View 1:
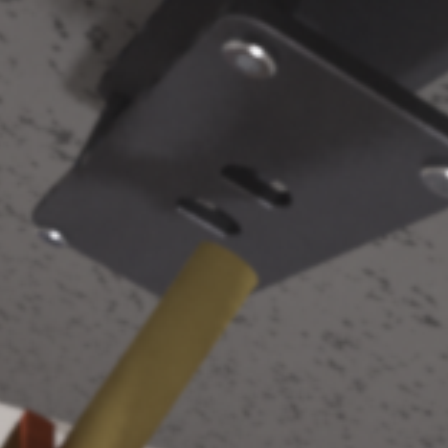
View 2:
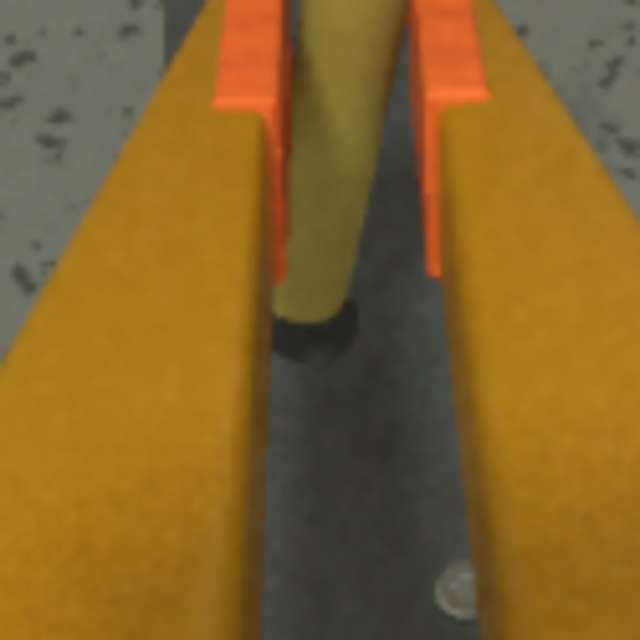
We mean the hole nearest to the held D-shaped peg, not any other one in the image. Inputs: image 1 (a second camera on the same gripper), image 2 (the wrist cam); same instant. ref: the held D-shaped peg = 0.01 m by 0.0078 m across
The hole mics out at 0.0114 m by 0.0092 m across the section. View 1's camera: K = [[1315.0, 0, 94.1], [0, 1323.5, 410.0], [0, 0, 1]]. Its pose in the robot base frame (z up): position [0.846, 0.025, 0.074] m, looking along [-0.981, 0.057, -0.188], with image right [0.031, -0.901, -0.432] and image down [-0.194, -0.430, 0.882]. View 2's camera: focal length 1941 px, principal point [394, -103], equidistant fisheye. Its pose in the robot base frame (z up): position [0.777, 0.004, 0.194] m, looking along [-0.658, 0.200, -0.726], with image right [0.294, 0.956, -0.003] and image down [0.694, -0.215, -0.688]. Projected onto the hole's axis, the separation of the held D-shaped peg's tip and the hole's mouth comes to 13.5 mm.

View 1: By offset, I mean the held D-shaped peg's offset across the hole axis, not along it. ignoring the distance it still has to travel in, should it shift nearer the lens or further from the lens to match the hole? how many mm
further from the lens, 3.5 mm

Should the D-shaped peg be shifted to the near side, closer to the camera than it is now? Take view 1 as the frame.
No

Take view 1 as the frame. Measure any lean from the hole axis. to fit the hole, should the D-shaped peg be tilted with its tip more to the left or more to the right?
left

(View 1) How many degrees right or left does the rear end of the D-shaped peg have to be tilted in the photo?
9° right.

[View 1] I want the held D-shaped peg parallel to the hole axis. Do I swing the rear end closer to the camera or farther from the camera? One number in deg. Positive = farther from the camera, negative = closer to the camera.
-1

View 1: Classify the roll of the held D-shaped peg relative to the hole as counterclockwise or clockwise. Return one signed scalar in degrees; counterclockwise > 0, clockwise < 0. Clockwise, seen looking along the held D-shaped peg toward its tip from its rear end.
0

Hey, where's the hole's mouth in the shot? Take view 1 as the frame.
[255, 187]

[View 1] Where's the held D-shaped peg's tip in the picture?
[228, 263]

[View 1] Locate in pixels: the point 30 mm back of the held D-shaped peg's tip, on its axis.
[110, 434]

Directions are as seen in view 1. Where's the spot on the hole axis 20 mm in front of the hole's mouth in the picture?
[199, 305]

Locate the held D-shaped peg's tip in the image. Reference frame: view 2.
[303, 285]

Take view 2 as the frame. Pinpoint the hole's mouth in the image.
[310, 320]

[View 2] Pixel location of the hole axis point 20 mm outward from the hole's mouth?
[303, 225]

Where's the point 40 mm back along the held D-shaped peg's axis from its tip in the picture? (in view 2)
[347, 44]

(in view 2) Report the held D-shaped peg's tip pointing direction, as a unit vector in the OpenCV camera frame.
[-0.14, 0.72, 0.68]

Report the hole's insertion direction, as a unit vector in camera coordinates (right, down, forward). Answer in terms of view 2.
[0.00, 0.69, 0.73]

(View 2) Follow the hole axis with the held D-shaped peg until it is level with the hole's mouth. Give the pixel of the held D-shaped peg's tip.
[308, 347]

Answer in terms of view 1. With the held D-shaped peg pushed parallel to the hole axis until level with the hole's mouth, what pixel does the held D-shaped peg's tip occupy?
[266, 182]
